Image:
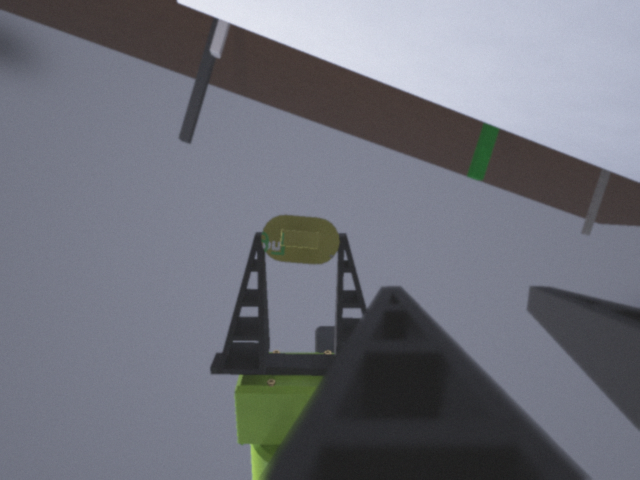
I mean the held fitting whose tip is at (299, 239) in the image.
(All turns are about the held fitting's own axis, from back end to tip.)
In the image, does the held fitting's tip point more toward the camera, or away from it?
Toward

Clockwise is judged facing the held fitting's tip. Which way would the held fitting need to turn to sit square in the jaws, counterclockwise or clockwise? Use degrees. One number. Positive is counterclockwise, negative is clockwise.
4
